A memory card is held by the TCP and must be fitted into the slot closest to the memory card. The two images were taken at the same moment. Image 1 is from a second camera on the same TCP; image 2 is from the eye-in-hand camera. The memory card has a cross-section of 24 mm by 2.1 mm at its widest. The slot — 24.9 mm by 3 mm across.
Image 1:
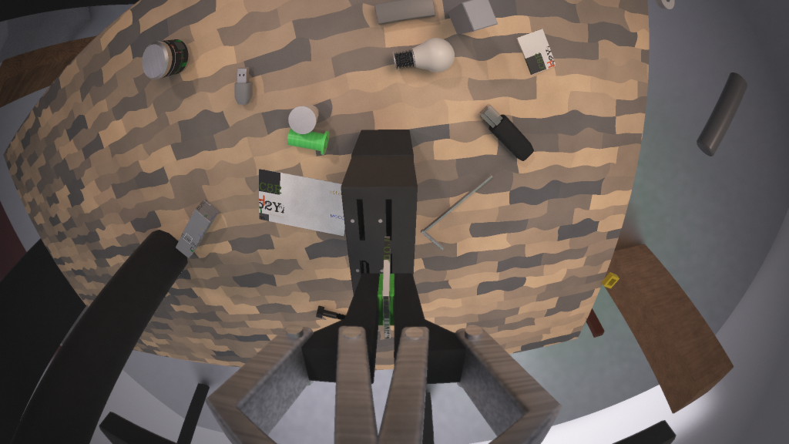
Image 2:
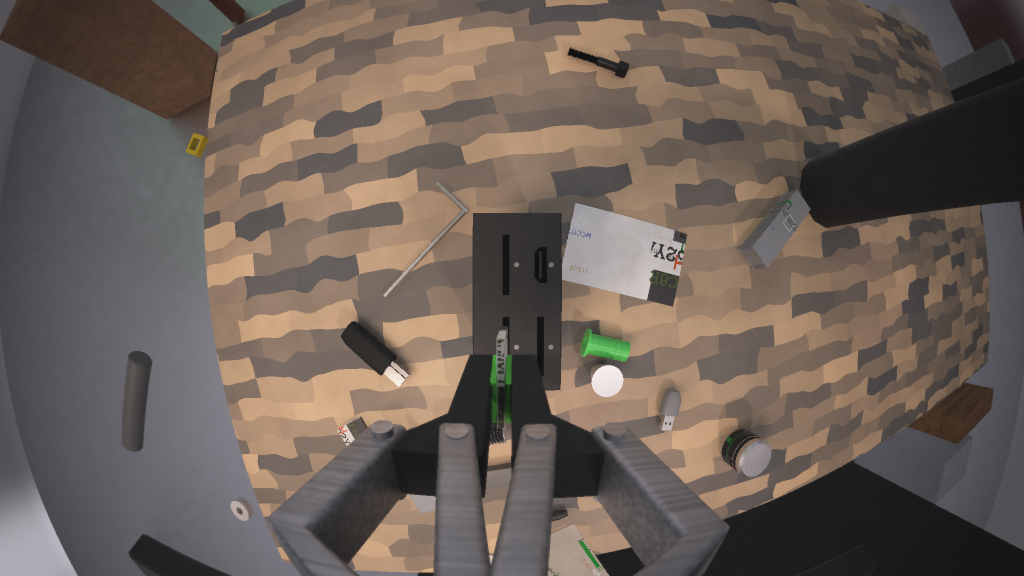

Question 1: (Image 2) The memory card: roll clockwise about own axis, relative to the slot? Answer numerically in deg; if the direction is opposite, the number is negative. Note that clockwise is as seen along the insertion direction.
0
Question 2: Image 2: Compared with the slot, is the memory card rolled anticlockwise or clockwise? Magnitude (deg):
0°
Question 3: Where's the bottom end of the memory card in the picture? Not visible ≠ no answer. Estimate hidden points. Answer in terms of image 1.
x=387, y=259
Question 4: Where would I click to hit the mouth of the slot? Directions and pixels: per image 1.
x=388, y=220
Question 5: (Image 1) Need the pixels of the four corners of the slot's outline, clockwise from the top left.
x=385, y=199, x=391, y=199, x=391, y=240, x=386, y=240
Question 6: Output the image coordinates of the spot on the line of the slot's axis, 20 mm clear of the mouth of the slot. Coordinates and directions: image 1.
x=388, y=244
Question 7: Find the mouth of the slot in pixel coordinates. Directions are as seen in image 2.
x=506, y=347
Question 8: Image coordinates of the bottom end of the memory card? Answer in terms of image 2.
x=504, y=361
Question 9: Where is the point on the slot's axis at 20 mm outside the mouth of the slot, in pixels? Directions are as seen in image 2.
x=505, y=355
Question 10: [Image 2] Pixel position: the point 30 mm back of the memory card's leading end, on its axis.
x=501, y=383
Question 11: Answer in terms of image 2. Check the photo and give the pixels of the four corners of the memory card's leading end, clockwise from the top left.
x=501, y=325, x=507, y=325, x=507, y=395, x=501, y=395
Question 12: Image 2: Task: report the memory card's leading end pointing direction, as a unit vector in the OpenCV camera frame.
[0.01, -0.01, 1.00]
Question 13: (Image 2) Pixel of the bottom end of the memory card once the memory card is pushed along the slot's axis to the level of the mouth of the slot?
x=506, y=347
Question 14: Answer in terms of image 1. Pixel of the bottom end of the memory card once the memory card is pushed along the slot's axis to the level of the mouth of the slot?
x=388, y=220
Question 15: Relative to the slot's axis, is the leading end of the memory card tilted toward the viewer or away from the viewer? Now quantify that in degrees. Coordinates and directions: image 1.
0°
